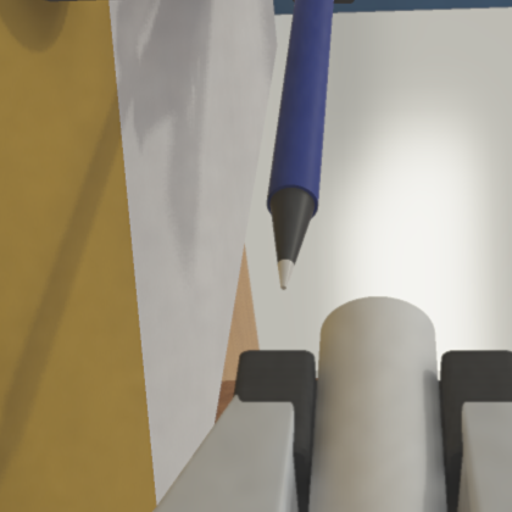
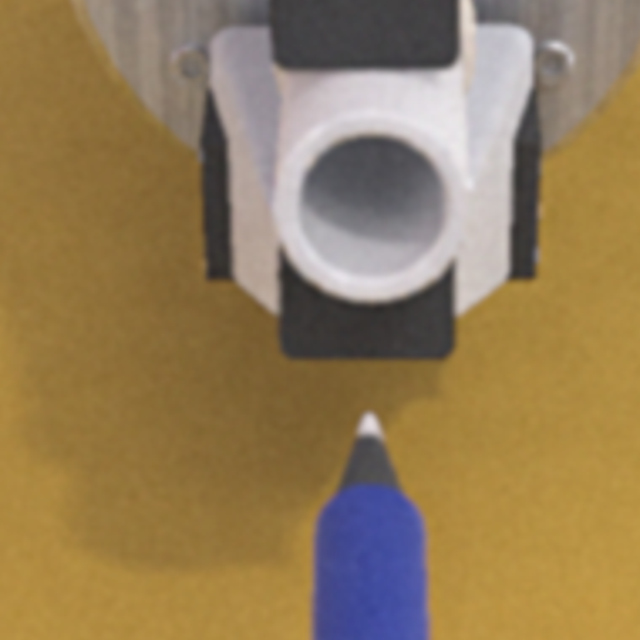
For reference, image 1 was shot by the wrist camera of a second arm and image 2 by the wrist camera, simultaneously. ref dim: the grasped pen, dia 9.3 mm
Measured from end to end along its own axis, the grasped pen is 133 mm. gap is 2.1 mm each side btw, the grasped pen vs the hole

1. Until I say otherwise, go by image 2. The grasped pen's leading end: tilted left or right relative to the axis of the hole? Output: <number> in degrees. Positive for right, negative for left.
0
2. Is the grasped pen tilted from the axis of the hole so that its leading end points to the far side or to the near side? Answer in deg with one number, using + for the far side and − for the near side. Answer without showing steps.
0
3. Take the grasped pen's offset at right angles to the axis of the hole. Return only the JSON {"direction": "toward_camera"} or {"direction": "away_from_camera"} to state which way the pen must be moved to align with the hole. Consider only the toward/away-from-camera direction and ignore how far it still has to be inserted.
{"direction": "toward_camera"}
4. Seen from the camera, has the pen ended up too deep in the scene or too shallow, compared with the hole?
Too deep
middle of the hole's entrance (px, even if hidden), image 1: [377, 334]
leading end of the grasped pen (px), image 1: [283, 287]
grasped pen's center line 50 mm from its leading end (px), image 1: [302, 111]
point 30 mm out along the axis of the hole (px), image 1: [377, 208]
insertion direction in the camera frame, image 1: [0.00, 0.64, -0.77]
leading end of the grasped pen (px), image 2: [369, 418]
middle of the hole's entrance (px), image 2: [371, 210]
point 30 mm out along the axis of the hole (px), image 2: [369, 359]
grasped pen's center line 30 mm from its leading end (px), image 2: [370, 591]
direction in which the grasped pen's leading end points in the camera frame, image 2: [0.01, -0.62, 0.78]
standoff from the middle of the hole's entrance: 10 mm
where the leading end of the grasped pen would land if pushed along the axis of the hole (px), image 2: [369, 367]
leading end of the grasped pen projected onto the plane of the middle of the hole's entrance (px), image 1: [278, 336]
